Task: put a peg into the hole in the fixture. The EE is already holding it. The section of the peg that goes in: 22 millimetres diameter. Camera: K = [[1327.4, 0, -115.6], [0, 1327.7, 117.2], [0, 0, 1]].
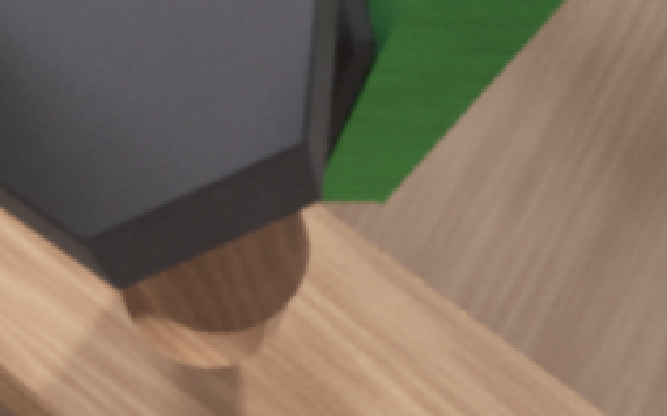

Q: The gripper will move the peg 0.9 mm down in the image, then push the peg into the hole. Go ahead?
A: No. Tilt the peg's upper end 20 deg right, pivoting on its lower end. Then make that move, and slide it straight in.
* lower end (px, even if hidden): [221, 254]
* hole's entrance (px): [203, 286]
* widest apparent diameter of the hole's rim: 171 px
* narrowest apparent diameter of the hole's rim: 154 px
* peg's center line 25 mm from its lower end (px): [187, 183]
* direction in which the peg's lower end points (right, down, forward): [0.37, 0.41, 0.84]
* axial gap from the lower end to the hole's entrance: 11.0 mm
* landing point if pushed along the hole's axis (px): [205, 279]
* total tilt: 20 deg
